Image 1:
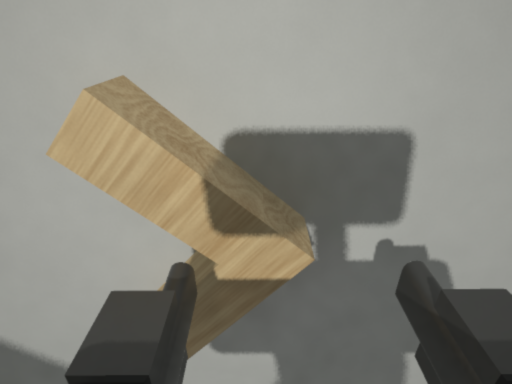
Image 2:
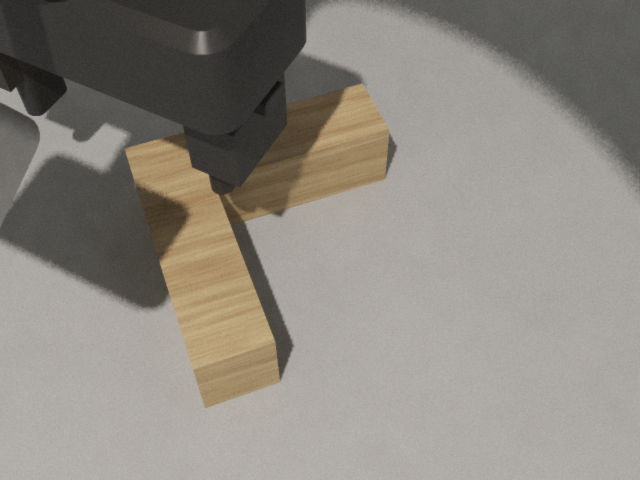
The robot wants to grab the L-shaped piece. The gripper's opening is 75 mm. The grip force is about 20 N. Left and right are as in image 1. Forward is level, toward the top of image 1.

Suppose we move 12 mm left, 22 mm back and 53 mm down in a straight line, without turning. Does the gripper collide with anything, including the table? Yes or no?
Yes
